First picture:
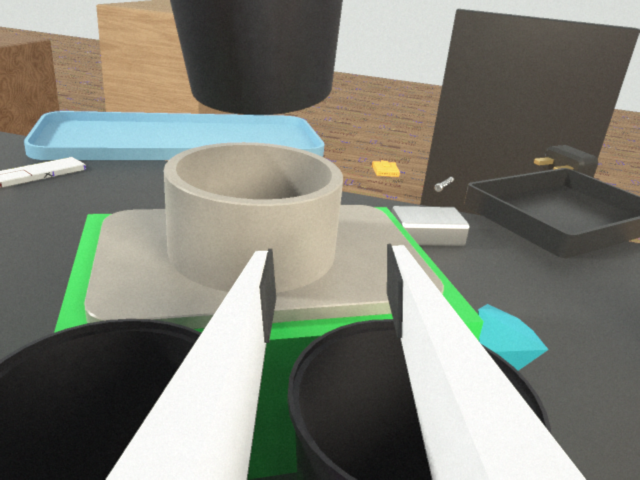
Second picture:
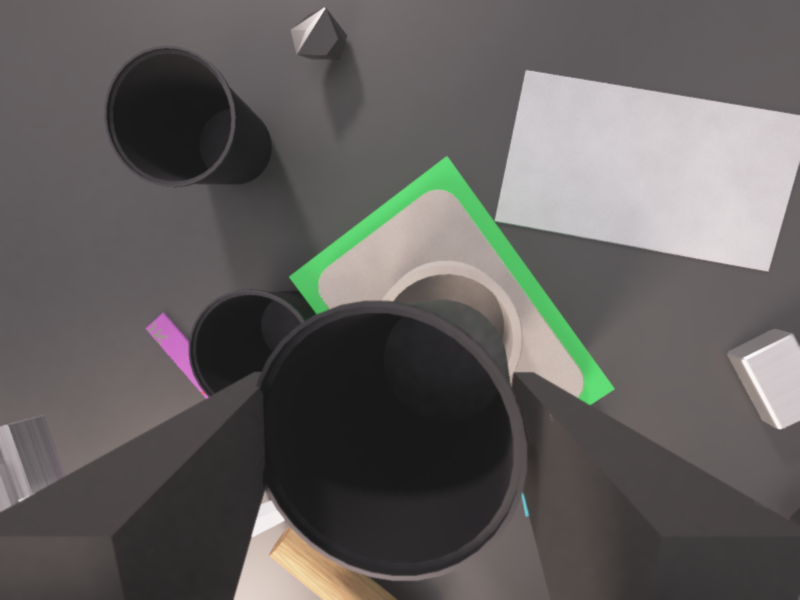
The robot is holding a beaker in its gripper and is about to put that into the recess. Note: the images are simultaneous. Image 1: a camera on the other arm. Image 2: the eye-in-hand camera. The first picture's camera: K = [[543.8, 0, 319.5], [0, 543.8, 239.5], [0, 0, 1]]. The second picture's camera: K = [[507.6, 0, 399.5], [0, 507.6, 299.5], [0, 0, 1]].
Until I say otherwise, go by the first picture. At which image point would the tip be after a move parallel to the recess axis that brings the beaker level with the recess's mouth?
(259, 171)

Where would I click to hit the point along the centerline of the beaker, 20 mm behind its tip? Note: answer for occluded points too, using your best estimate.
(258, 16)

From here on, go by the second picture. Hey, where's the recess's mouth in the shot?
(446, 339)

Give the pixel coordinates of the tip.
(442, 362)

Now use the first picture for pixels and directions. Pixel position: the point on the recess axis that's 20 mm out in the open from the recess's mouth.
(257, 108)

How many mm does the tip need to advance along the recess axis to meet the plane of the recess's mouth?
27 mm

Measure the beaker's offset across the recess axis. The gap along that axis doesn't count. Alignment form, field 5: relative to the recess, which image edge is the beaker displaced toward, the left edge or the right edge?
Right edge

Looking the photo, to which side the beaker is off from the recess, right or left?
Right

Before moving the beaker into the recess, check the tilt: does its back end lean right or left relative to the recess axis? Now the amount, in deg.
left, 5 degrees

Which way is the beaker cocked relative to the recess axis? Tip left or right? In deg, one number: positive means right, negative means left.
5

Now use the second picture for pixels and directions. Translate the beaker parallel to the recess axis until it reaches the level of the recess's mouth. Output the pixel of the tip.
(442, 345)

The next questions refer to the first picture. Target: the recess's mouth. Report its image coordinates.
(255, 168)

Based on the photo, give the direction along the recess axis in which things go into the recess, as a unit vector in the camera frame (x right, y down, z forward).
[-0.09, 0.89, 0.45]

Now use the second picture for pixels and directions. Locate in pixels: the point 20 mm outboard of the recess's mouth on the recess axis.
(446, 351)

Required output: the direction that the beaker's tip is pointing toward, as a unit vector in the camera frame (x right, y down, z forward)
[0.27, -0.12, 0.96]

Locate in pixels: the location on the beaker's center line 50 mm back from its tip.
(403, 412)

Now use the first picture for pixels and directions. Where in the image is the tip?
(262, 86)

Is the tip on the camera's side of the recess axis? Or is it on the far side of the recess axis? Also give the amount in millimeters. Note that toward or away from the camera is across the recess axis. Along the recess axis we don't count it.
camera's side, 2 mm

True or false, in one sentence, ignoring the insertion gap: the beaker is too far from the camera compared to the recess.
False, it is not too far from the camera.

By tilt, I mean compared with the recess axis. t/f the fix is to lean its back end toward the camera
false

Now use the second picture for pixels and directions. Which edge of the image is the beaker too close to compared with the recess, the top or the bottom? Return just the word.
bottom

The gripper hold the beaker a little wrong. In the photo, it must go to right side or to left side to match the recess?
Right side
